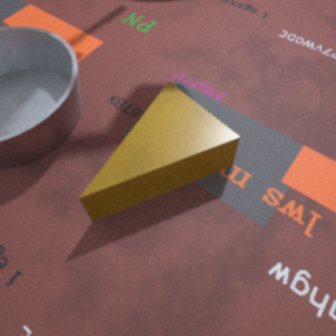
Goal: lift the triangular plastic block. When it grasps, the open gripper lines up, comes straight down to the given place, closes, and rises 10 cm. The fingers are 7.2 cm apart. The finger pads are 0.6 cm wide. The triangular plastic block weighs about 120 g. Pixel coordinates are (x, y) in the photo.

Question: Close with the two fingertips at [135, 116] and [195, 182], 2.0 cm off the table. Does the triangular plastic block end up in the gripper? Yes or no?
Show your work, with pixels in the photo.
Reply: Way in: clear.
The fingers overlap it by 1.8 cm from their tips.
Width at the pads: 4.8 cm
Once gripped, the pads press on it about 20° from head-on.
Weight: about 120 g
Center of mass: [166, 149], 0.1 cm horizontally from the middle of where it's gripped
The pads can hold that.
Answer: Yes
